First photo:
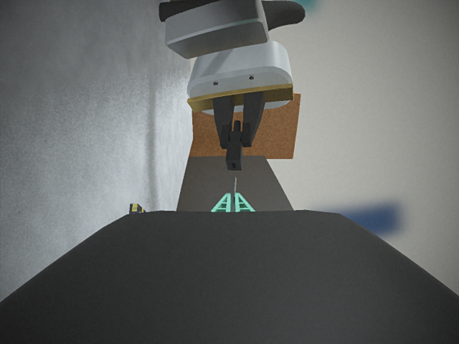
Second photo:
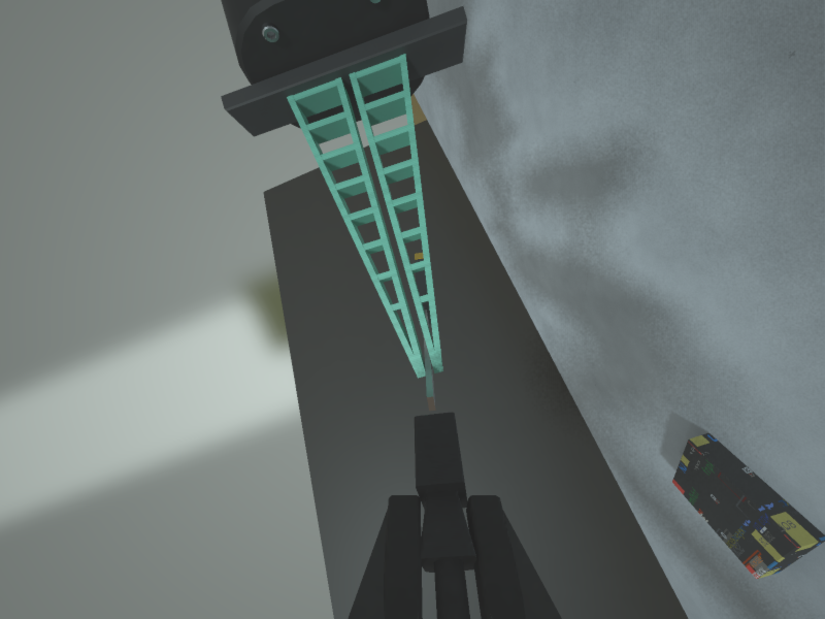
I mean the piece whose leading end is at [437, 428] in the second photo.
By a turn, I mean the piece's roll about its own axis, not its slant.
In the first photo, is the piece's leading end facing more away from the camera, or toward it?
Toward
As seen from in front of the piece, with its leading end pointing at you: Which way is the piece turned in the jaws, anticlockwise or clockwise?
Clockwise
